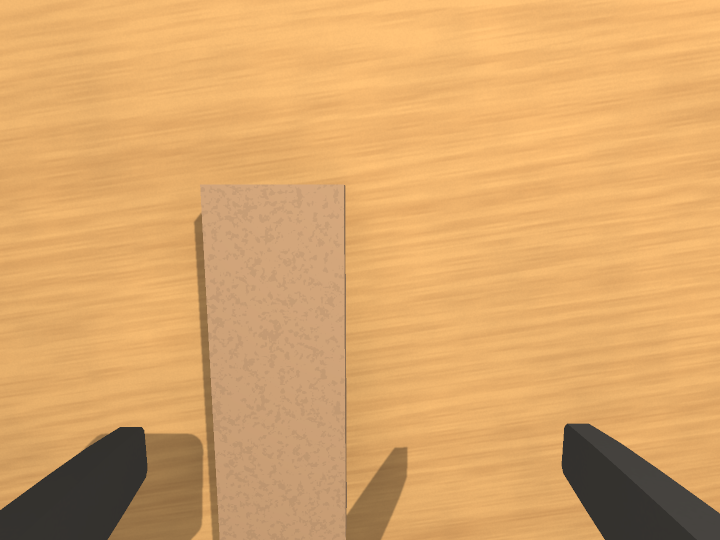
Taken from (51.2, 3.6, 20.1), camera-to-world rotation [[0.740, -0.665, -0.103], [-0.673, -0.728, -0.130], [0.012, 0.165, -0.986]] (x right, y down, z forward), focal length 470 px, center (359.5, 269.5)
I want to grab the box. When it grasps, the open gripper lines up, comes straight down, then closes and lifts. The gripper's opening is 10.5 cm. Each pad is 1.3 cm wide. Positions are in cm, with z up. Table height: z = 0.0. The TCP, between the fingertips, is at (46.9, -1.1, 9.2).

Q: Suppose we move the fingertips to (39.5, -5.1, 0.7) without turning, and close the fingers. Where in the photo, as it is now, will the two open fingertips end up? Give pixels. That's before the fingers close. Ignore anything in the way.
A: (179, 508) and (408, 506)

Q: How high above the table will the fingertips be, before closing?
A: 0.7 cm

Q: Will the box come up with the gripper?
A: Yes.

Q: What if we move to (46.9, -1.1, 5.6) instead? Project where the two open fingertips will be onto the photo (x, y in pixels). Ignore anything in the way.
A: (194, 389) and (514, 387)

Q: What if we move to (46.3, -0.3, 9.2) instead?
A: (105, 442) and (524, 438)
